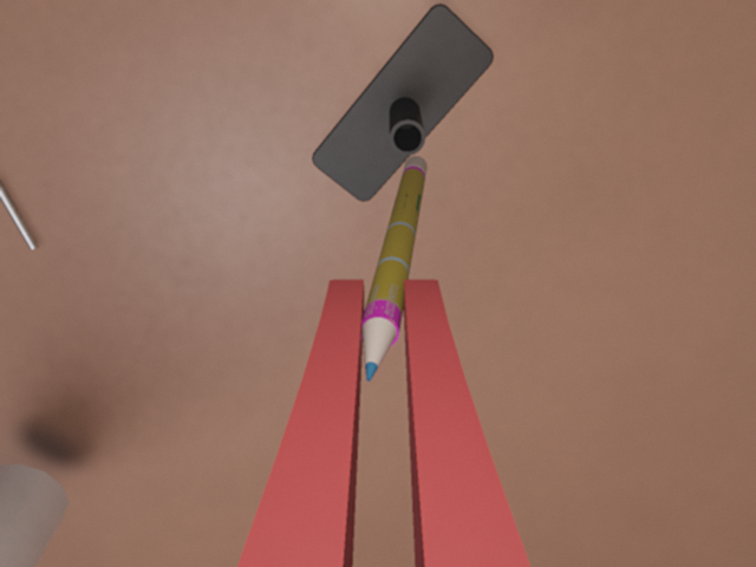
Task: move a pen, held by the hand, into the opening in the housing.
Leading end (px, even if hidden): (416,166)
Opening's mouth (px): (407,138)
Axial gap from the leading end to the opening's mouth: 43 mm
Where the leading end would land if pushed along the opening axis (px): (411,131)
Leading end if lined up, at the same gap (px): (412,173)
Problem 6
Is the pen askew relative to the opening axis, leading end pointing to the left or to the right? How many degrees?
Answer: Right, 6°
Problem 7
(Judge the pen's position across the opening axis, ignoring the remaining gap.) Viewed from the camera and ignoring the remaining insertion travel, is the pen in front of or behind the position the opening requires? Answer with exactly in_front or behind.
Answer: in_front
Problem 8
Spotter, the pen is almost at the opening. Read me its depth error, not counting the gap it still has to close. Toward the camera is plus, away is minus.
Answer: +2 mm
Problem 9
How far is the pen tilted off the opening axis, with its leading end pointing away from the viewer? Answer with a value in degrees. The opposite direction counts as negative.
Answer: +1
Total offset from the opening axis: 3 mm
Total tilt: 7°
